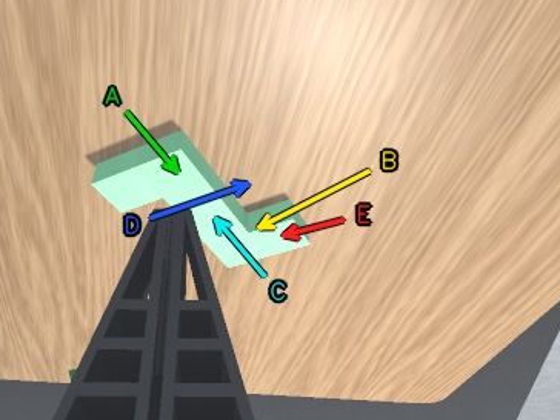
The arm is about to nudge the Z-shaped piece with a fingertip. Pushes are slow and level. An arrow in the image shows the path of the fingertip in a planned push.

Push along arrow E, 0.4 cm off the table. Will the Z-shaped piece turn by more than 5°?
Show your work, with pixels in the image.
The push goes from [342, 220] to [284, 235].
In the image, it goes mostly left.
The center of mass is at [207, 205].
The push's line passes below the center of mass.
Pushing left, below the center of mass, turns it clockwise.
Answer: Yes
